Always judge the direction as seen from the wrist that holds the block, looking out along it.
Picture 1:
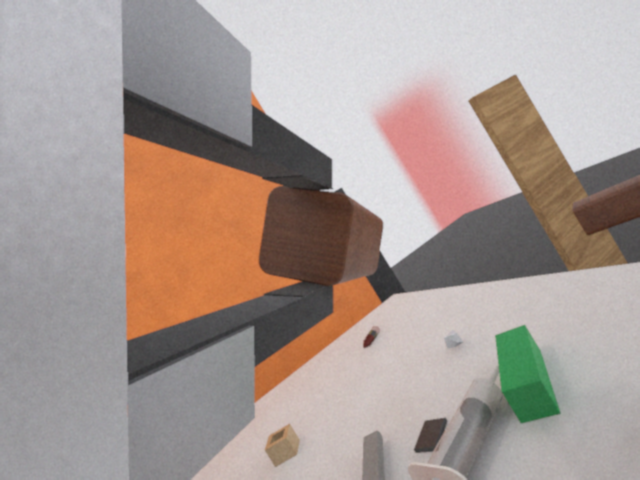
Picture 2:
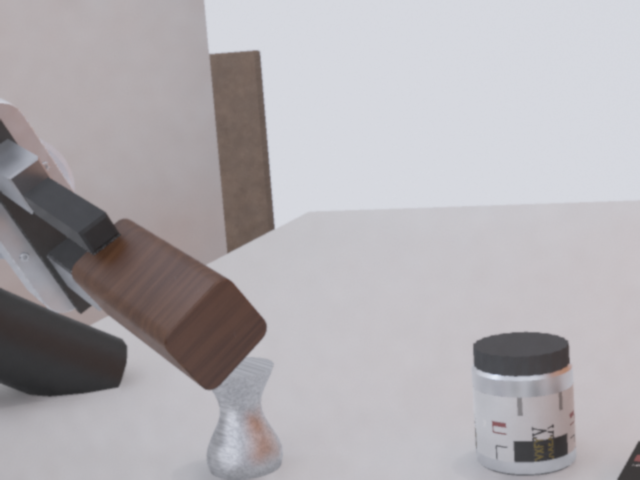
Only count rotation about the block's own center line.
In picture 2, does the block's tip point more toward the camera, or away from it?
Toward

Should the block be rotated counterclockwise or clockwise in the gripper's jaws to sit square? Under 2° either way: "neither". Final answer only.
Counterclockwise

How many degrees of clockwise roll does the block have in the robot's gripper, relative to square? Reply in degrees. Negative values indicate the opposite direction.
9
